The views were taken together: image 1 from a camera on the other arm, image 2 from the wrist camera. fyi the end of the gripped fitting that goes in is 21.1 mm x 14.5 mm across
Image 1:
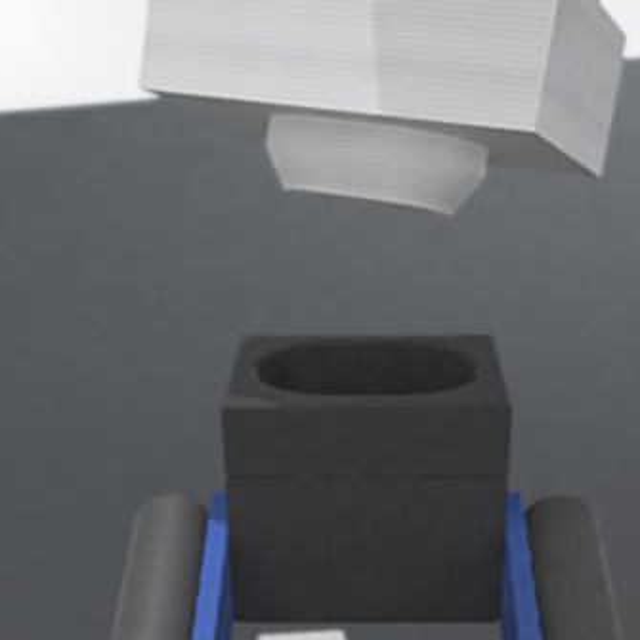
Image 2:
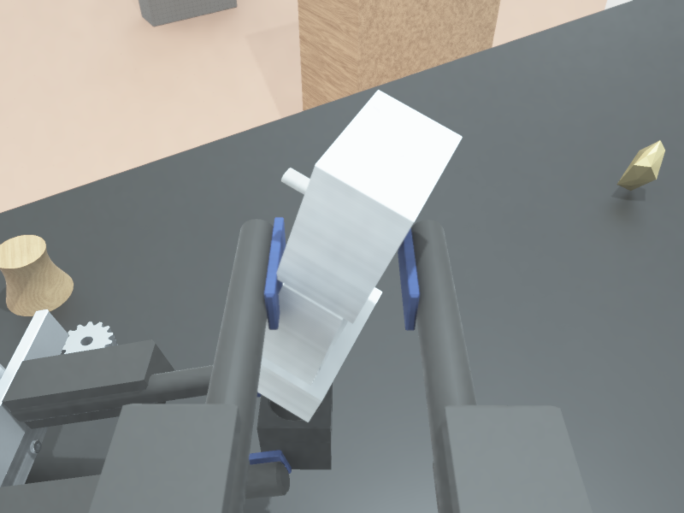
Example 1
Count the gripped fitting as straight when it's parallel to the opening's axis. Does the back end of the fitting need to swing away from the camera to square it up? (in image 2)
Yes

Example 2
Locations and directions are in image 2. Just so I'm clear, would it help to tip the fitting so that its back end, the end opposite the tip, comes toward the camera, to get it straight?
No

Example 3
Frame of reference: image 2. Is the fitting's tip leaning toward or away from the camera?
It's leaning away from the camera.

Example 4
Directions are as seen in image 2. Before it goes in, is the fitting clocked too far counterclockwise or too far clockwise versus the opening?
clockwise

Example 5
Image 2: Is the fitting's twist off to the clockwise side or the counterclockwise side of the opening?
clockwise

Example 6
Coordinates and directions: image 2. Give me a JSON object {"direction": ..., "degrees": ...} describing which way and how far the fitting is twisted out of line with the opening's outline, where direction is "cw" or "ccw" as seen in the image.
{"direction": "cw", "degrees": 24}

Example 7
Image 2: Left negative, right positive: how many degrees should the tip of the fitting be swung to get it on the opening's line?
15°

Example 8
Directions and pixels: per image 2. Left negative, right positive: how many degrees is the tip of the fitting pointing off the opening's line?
-15°

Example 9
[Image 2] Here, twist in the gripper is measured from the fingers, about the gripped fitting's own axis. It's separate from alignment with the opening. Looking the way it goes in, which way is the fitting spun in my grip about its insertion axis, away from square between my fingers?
Clockwise
